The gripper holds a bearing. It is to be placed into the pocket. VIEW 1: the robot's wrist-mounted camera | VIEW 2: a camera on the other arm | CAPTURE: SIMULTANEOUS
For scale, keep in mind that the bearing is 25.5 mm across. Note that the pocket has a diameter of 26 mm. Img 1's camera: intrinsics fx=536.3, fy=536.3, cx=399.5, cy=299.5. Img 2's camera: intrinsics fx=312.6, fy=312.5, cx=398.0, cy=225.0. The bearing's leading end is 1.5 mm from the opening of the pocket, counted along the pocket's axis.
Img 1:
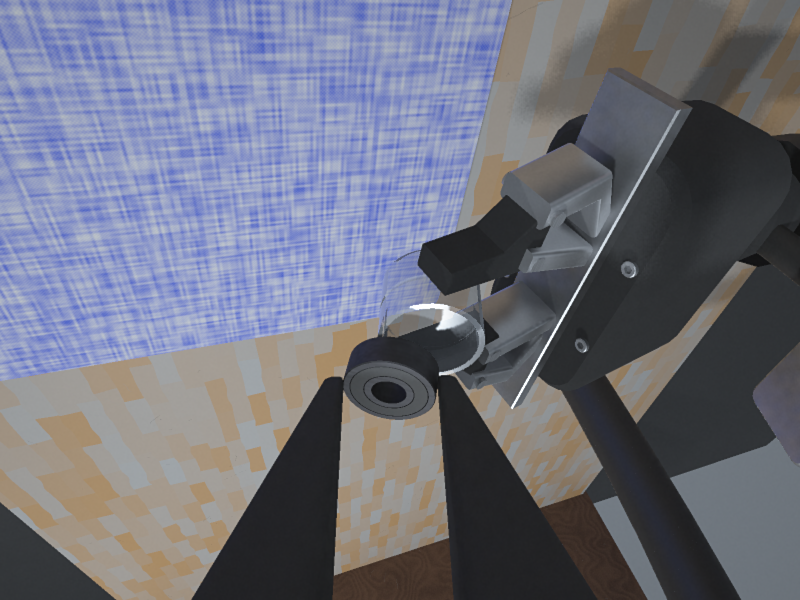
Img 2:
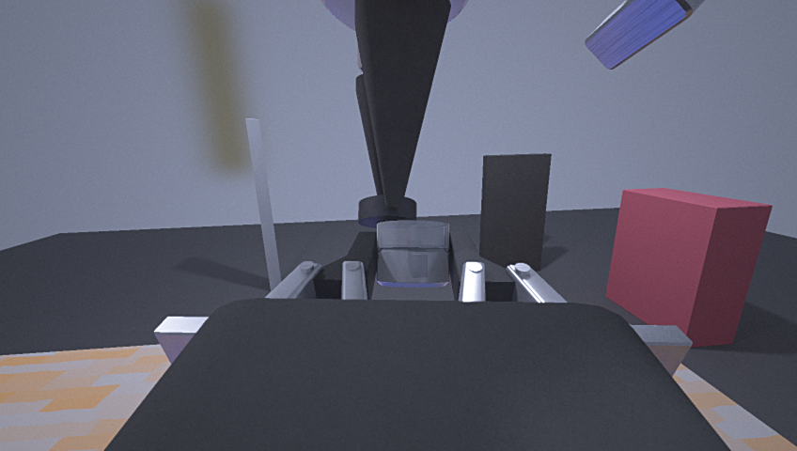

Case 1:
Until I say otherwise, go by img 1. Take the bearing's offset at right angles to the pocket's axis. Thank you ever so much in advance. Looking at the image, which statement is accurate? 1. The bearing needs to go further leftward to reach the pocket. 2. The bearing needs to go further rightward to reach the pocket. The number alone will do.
2

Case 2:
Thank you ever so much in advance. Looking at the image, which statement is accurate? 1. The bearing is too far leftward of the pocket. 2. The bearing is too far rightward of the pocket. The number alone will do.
1

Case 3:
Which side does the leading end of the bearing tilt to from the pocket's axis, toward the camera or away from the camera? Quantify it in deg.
Away, 0.1°
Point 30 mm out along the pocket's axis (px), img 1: [431, 439]
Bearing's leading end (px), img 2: [387, 222]
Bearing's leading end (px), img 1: [393, 367]

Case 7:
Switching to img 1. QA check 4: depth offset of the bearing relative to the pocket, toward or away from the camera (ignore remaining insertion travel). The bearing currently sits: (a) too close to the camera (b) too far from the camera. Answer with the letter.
b

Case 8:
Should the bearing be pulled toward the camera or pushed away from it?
pulled
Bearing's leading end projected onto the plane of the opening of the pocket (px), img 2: [387, 226]
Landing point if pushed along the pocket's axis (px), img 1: [394, 363]
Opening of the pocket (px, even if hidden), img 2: [412, 224]
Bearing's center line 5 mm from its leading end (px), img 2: [387, 211]

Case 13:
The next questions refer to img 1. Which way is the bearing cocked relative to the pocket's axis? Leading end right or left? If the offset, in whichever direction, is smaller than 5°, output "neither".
Right

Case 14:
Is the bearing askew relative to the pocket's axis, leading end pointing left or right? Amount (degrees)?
Right, 6.3°
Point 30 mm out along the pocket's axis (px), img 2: [413, 152]
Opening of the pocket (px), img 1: [430, 342]
